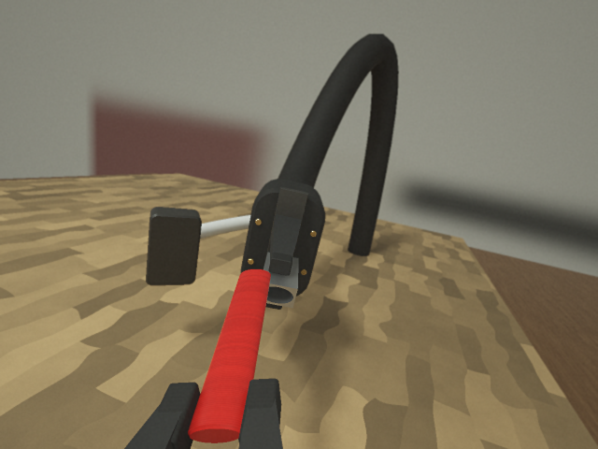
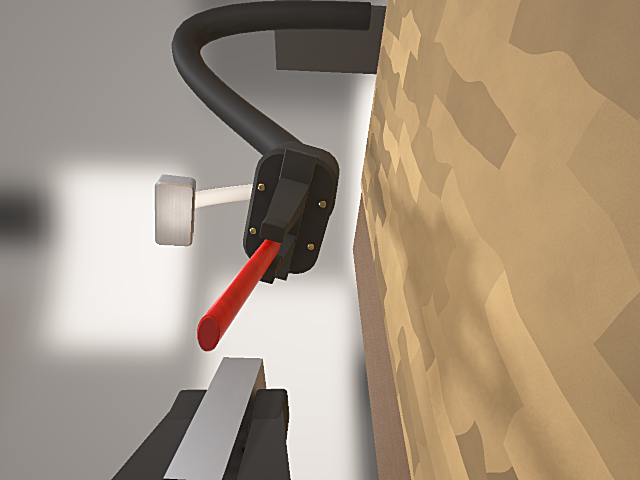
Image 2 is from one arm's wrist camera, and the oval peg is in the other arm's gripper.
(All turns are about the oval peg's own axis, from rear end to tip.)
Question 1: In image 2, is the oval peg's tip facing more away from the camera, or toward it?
toward
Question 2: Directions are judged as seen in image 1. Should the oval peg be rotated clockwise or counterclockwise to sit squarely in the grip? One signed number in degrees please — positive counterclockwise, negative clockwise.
0
